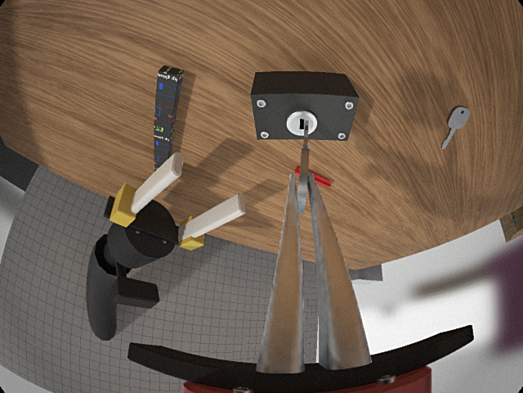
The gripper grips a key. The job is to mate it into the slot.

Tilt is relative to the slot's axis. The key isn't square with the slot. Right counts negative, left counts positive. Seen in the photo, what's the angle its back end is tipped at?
7°

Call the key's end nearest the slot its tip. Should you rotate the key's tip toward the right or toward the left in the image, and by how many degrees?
Toward the left, 7°

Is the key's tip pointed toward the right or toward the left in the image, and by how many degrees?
Toward the right, 7°

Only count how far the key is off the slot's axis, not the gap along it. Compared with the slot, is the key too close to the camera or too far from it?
Too close

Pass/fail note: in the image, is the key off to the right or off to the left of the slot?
Off to the right
